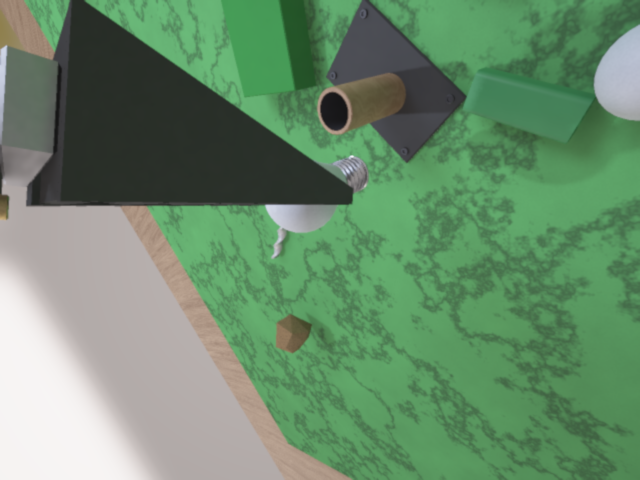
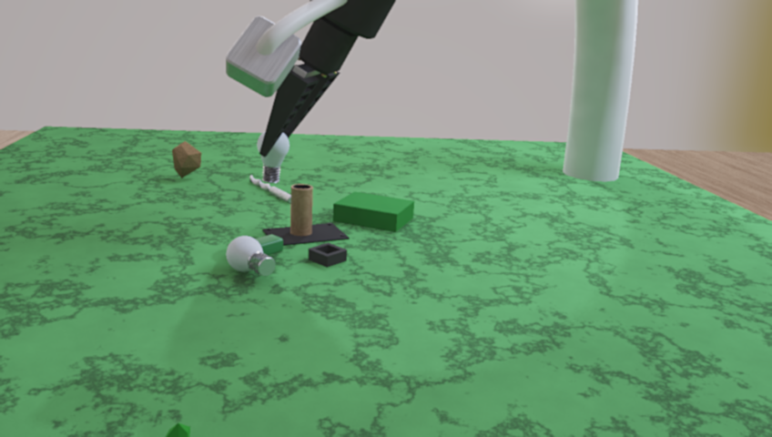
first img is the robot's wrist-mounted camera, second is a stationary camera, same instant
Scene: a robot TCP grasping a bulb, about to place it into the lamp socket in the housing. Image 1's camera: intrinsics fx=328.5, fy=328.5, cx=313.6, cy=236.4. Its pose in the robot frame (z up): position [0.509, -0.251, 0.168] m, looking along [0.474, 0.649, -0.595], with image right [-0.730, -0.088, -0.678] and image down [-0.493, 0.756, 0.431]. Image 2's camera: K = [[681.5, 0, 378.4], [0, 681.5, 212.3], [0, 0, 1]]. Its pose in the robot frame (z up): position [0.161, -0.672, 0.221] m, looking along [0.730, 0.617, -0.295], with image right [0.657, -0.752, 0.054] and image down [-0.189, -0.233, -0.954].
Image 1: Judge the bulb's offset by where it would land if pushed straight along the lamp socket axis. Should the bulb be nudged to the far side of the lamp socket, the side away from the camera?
Yes
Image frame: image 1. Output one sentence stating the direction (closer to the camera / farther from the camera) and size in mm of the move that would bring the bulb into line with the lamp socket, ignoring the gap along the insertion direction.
Move it 4 mm farther from the camera.
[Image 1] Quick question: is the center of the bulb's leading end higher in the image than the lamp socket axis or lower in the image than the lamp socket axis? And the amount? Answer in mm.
lower, 30 mm
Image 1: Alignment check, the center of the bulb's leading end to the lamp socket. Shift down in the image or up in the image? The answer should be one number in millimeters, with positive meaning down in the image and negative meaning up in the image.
-30
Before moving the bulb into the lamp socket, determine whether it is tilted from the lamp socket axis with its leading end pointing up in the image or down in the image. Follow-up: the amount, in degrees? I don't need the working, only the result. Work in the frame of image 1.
down, 4 deg
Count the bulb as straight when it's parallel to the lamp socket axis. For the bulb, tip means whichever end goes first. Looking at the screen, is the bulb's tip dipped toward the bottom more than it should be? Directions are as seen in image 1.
Yes
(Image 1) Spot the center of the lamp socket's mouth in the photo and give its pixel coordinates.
[333, 111]
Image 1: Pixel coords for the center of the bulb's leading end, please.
[355, 173]
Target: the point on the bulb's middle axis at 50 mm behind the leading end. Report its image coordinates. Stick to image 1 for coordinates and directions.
[275, 206]
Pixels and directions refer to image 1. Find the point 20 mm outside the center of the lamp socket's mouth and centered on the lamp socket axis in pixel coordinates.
[304, 121]
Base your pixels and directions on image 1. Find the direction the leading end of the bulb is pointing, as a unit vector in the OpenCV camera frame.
[0.70, -0.37, 0.61]
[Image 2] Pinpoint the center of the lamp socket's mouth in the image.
[301, 186]
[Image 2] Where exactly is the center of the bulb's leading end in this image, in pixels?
[270, 181]
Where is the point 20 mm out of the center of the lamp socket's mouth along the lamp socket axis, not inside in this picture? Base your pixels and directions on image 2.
[302, 166]
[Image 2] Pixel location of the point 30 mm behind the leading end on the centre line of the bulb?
[272, 151]
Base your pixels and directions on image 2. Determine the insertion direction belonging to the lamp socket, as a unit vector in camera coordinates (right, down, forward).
[-0.05, 0.95, 0.30]
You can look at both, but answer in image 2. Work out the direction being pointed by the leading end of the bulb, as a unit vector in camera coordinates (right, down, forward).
[-0.12, 0.95, 0.30]
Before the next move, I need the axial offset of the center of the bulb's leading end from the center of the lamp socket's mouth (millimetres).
5 mm
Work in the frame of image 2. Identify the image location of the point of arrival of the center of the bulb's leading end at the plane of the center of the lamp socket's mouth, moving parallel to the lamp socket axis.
[270, 185]
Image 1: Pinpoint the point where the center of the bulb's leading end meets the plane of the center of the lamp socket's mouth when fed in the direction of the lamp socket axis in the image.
[361, 170]
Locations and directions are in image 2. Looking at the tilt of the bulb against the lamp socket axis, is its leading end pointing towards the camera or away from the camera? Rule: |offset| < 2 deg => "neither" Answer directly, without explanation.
neither
